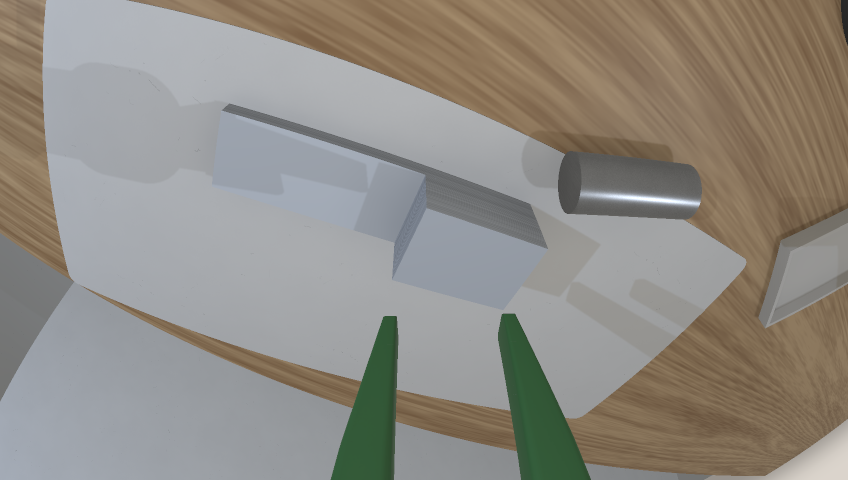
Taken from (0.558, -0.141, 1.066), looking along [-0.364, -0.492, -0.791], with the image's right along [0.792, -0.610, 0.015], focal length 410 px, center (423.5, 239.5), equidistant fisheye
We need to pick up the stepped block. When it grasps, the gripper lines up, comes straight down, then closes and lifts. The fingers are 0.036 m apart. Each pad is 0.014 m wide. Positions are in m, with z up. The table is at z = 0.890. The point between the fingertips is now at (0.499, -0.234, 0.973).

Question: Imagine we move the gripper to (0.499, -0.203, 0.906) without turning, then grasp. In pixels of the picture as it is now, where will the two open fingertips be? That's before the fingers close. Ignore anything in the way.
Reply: (359, 172) and (440, 171)

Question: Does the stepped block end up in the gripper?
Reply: No

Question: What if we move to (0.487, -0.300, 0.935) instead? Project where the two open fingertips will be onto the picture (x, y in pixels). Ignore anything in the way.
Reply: (465, 344) and (532, 341)

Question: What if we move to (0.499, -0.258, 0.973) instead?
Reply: (438, 357) and (529, 354)
